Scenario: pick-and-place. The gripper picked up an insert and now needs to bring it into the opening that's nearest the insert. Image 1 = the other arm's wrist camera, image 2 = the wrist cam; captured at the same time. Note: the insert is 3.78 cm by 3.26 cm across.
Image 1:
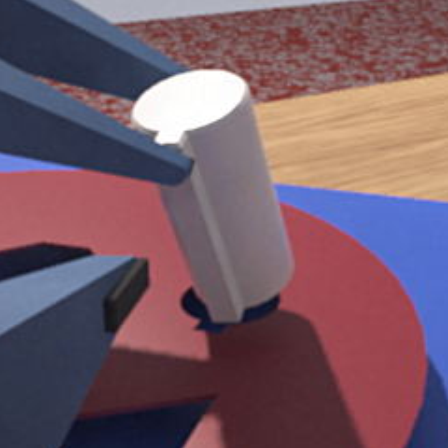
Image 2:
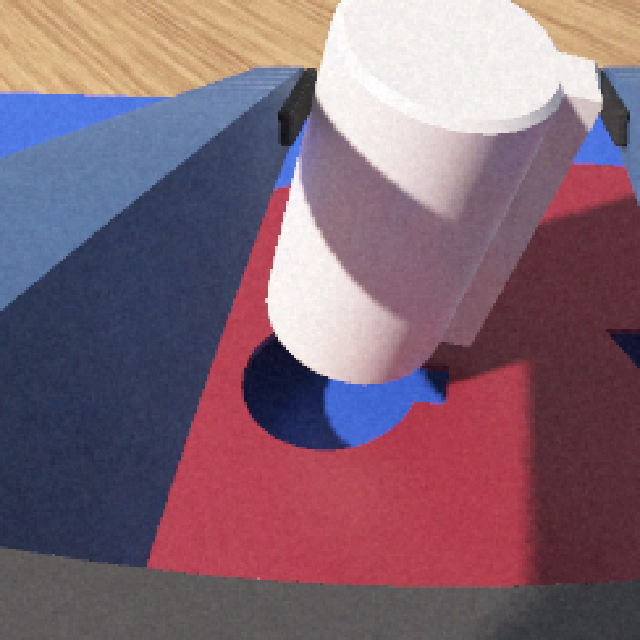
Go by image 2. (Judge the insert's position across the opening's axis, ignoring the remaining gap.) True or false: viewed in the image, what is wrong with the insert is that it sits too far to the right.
True
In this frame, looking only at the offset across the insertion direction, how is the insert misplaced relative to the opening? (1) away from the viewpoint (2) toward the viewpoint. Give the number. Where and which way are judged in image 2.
1
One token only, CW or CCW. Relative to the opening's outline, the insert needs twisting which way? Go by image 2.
CW
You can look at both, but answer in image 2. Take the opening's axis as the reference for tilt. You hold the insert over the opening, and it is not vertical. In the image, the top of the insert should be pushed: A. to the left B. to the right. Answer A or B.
A
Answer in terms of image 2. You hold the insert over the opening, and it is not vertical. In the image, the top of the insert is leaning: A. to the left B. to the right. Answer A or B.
B
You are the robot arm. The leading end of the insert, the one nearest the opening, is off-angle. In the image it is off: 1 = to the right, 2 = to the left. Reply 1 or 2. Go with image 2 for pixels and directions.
2
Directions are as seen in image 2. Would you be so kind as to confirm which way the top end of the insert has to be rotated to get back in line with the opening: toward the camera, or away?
Away
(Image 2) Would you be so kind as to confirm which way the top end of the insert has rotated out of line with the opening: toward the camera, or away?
Toward
